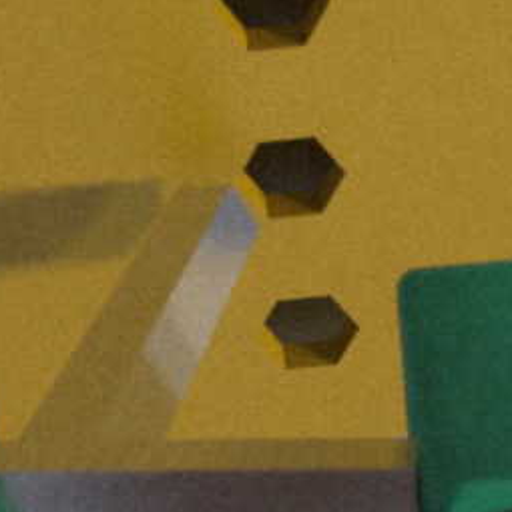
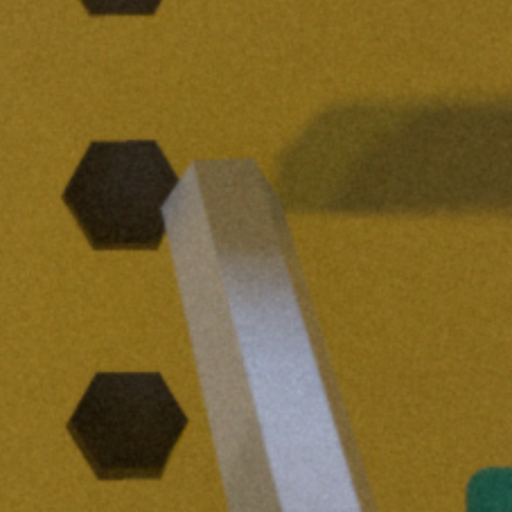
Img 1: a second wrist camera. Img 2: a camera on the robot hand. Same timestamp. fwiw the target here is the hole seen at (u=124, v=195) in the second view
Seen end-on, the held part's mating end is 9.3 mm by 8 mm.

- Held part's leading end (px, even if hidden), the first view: x=209, y=227
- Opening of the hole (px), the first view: x=290, y=178
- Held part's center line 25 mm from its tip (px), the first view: x=160, y=317
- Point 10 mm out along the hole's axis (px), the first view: x=297, y=247
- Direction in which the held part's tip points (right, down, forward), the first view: [0.16, -0.16, 0.97]
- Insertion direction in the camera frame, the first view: [-0.03, -0.52, 0.85]
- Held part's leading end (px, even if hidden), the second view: x=220, y=201
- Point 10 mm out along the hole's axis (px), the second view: x=118, y=213
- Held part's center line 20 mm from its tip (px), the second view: x=260, y=348
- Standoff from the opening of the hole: 5.6 mm
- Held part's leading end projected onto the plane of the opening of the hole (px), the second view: x=220, y=191
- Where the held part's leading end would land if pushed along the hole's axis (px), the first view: x=207, y=189
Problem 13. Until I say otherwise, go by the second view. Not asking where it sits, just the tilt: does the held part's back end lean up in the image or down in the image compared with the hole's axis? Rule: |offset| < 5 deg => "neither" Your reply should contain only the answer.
Down
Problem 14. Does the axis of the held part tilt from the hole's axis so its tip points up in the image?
Yes
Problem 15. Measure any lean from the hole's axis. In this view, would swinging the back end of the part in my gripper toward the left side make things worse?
No
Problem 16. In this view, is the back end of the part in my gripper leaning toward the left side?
No
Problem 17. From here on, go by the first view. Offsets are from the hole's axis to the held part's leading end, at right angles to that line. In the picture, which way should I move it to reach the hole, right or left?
right
